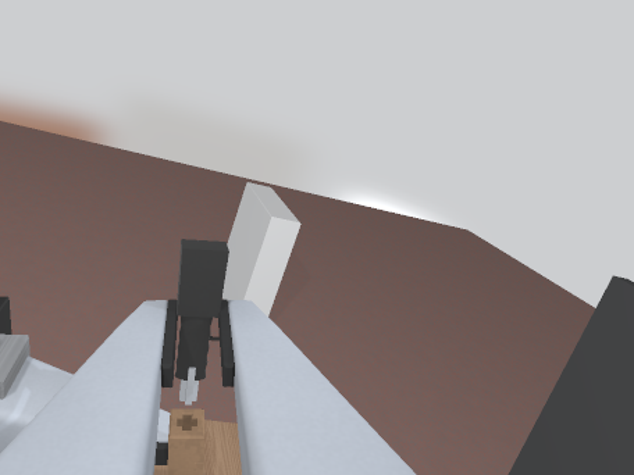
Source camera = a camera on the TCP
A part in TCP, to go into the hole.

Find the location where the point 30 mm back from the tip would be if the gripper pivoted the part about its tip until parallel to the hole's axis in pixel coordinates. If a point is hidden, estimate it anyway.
(191, 267)

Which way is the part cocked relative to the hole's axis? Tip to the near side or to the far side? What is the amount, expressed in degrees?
Near side, 3 deg

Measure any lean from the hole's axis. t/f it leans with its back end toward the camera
false

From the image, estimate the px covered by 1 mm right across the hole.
4.7

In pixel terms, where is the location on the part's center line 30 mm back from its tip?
(202, 263)

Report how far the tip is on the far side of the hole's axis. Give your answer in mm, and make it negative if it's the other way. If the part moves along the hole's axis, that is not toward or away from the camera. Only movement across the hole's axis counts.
-1.1

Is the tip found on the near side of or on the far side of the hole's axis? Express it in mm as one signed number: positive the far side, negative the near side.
-1.1

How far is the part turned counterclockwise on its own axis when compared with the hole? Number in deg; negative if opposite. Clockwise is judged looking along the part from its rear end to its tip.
+4

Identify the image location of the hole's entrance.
(186, 421)

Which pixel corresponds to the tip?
(187, 399)

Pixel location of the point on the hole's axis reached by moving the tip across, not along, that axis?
(187, 394)

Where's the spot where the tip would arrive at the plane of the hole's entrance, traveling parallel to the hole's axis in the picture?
(186, 426)
